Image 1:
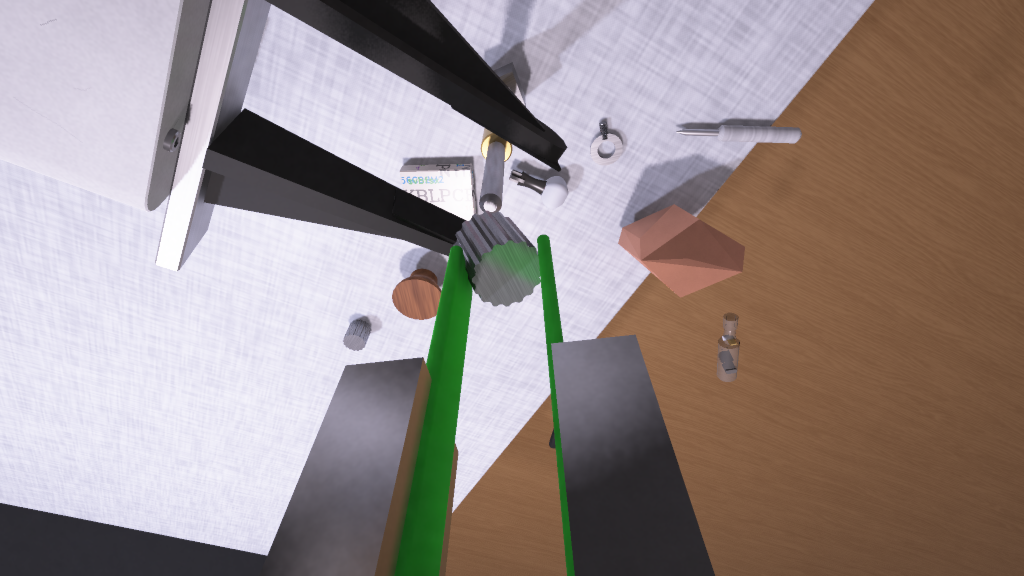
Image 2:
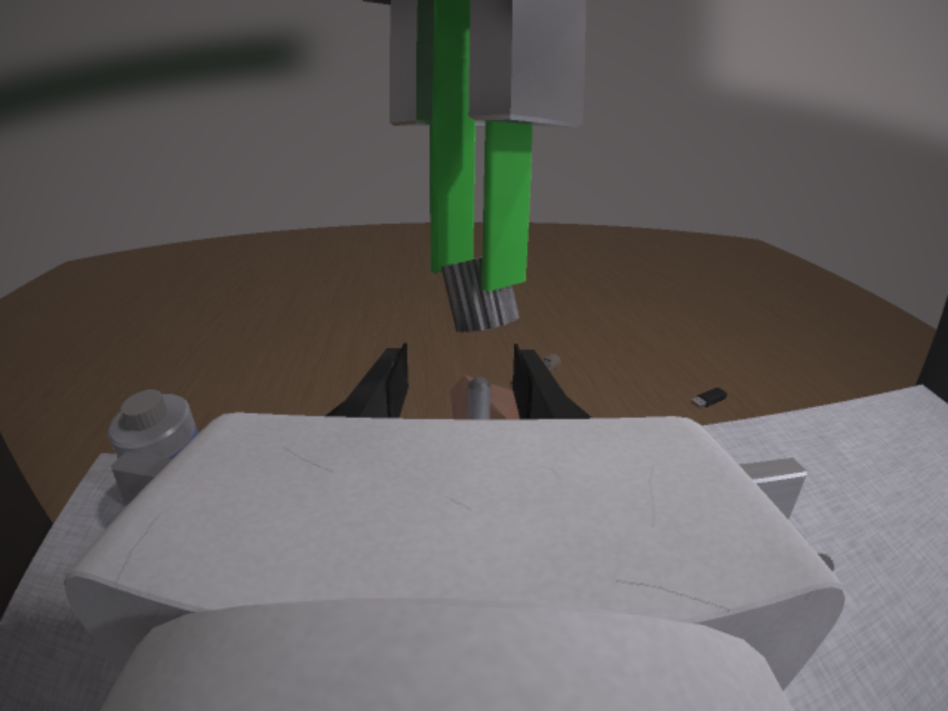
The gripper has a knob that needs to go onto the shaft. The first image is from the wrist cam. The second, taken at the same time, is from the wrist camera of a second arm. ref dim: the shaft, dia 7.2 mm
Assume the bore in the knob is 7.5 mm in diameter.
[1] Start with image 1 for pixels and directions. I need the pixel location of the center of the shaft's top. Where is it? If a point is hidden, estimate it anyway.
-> (490, 206)

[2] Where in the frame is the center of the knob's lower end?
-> (486, 242)

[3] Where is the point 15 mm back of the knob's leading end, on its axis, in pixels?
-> (503, 267)

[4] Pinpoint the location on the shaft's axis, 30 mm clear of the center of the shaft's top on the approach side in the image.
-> (484, 258)

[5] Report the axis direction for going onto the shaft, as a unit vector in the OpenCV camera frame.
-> [0.01, -0.59, 0.80]

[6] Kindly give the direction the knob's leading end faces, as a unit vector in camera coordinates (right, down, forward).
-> [-0.33, -0.51, 0.79]

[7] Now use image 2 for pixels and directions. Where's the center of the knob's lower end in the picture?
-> (487, 323)

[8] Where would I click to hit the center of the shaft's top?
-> (479, 380)

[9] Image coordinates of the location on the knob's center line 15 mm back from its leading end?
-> (476, 273)

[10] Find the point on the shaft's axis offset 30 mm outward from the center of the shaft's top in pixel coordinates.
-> (482, 287)

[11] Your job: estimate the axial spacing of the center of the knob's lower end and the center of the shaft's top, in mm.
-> 18.5 mm

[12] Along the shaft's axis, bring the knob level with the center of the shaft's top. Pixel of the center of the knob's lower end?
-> (485, 378)

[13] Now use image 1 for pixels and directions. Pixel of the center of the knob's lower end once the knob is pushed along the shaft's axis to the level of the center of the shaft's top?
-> (489, 212)

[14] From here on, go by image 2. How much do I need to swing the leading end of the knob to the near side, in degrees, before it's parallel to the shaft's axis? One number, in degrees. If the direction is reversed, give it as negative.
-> -14

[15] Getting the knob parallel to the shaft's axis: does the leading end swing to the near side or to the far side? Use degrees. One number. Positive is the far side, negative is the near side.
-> 14

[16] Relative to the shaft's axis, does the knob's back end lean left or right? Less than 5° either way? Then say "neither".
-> left

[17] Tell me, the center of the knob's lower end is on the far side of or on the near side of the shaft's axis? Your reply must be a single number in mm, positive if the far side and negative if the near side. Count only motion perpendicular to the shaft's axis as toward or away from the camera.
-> 1.0

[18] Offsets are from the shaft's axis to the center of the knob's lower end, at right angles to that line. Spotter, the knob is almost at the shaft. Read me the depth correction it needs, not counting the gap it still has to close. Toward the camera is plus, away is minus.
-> +1.0 mm

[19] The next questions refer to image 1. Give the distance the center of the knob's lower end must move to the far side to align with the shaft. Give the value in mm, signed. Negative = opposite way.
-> -2.1

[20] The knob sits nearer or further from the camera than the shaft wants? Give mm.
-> Further, 2.1 mm.
